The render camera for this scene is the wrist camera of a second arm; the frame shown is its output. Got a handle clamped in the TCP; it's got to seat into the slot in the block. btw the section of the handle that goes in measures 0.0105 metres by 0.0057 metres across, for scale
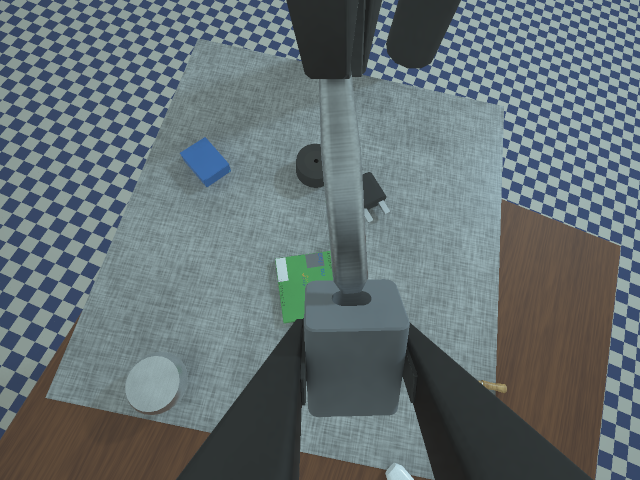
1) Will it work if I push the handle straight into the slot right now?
Not yet. Swing the handle's back end 6° to the right and 8° nearer to the camera, pivoting on its leading end. Move the handle 0.8 mm further from the camera. Then guide it straight in.

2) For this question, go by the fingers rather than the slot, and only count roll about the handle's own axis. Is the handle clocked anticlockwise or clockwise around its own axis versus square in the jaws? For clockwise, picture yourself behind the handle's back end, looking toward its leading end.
anticlockwise
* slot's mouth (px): (351, 298)
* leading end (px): (351, 290)
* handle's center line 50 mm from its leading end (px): (338, 114)
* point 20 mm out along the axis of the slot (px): (353, 240)
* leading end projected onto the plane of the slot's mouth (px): (351, 299)
